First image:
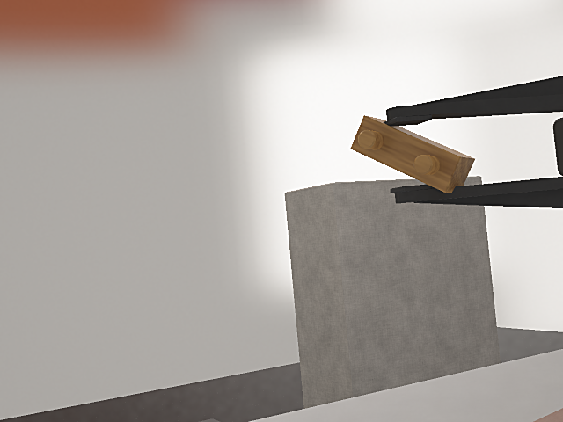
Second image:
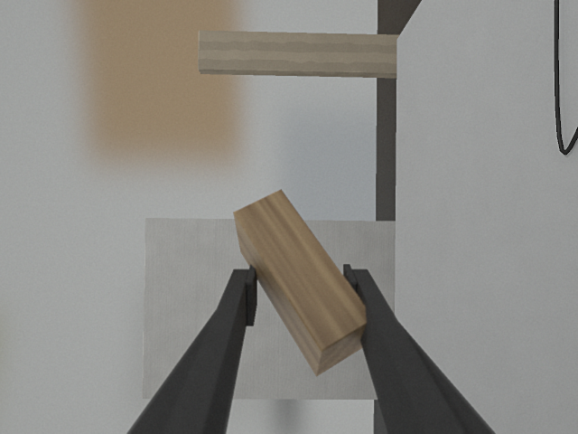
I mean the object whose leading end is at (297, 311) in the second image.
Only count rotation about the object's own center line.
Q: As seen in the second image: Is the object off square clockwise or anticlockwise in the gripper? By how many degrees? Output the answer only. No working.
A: 31° anticlockwise
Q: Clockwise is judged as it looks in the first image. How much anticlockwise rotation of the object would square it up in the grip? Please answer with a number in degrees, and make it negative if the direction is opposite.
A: +31
